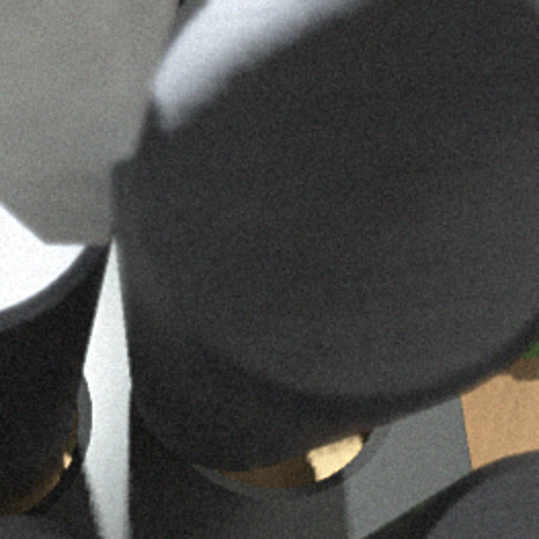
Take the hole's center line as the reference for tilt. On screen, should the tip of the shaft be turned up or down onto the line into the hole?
down
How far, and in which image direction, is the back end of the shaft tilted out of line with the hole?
5.4° to the left
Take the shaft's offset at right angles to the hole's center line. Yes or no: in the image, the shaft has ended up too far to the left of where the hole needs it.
Yes
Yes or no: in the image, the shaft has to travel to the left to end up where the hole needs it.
No
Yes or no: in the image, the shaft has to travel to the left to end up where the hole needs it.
No
